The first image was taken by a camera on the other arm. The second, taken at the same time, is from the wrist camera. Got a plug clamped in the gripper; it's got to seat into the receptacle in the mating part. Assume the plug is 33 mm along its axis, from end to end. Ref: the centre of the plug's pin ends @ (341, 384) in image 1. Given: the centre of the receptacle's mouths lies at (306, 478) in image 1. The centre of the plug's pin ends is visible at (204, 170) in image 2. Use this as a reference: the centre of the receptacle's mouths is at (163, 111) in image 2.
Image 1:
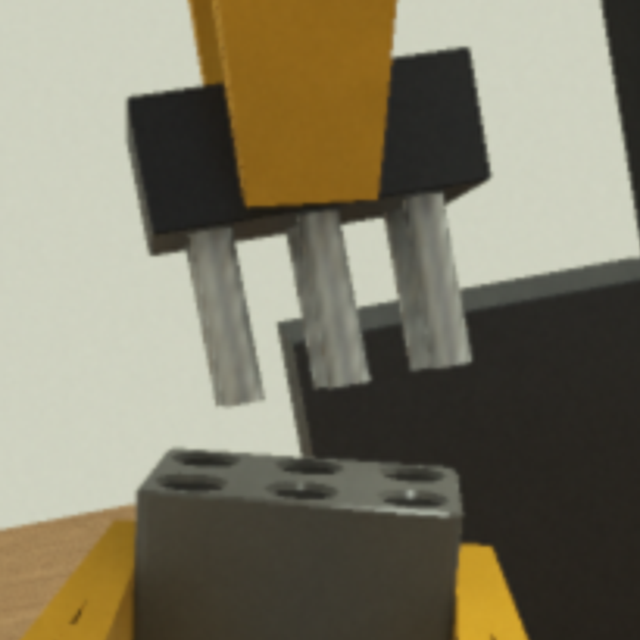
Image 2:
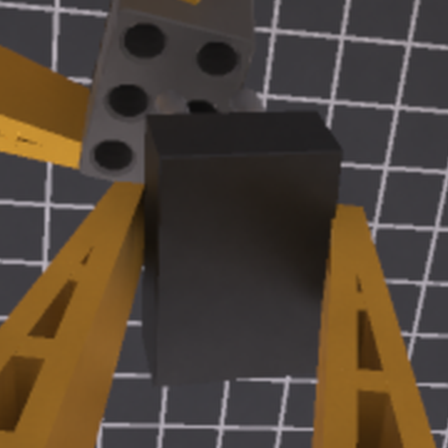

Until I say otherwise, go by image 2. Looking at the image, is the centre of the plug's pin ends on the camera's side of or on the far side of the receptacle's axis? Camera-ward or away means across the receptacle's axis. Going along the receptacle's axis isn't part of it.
far side
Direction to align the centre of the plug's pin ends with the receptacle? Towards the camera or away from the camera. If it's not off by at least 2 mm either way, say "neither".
towards
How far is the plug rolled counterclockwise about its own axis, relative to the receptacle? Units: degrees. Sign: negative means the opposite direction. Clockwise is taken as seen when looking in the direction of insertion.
+12
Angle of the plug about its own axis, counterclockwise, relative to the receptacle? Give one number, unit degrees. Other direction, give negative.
+12
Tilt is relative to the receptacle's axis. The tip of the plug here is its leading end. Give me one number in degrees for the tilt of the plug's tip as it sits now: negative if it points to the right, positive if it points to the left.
+10°
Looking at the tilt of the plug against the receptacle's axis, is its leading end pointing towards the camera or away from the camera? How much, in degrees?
13° away
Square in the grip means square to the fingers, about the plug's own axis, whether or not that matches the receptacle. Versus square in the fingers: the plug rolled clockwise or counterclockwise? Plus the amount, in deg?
1° counterclockwise
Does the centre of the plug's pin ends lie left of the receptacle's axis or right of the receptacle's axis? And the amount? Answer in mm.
7.1 mm right
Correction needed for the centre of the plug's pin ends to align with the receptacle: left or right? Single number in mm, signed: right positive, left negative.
-7.1
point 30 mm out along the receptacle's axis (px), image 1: (322, 206)
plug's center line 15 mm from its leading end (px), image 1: (317, 256)
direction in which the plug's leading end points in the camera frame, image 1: [0.18, 0.98, 0.12]
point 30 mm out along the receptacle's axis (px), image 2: (155, 228)
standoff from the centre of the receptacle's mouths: 9.6 mm
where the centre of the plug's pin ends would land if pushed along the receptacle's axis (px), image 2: (205, 135)
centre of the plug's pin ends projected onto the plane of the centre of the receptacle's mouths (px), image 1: (336, 465)
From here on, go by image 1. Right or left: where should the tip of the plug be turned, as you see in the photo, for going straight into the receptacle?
left
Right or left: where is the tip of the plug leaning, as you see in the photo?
right
